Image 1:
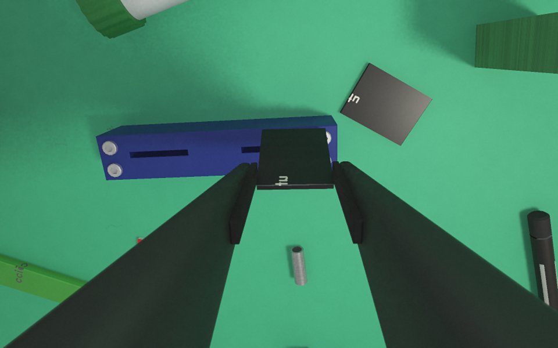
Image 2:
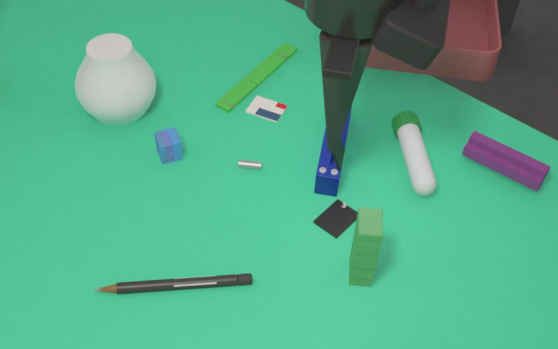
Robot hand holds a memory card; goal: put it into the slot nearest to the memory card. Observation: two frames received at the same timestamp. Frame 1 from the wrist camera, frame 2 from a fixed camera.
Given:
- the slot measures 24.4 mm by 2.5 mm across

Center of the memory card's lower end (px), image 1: [293, 130]
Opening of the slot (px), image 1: [271, 148]
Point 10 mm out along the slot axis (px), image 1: [269, 155]
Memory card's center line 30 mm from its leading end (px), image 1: [295, 183]
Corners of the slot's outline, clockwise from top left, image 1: [241, 147], [301, 144], [301, 150], [241, 153]
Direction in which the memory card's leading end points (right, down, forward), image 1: [0.02, -0.65, 0.76]
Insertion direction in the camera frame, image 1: [0.04, -0.33, 0.94]
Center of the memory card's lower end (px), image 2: [341, 160]
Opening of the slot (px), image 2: [333, 154]
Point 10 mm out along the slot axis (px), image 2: [334, 145]
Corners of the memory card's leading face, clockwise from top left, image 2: [342, 149], [345, 149], [340, 170], [338, 170]
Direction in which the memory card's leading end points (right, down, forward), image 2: [0.32, 0.69, 0.65]
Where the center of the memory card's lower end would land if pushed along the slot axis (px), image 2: [341, 163]
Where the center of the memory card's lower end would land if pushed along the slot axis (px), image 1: [293, 128]
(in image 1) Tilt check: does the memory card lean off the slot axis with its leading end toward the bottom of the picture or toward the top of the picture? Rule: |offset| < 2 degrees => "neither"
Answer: Up
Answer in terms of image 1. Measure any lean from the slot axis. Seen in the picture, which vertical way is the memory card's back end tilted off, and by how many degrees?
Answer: Down, 21°
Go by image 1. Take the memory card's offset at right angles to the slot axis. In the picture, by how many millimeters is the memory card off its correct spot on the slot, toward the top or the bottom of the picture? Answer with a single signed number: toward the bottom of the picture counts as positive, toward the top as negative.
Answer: -8.4 mm
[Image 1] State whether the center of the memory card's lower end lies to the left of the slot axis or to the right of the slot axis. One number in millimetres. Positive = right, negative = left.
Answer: 8.8
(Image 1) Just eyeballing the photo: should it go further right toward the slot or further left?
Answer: It should go further left.
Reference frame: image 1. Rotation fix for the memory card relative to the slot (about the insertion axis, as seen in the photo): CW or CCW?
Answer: CCW
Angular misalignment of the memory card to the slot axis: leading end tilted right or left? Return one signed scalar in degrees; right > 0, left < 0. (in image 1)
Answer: -1
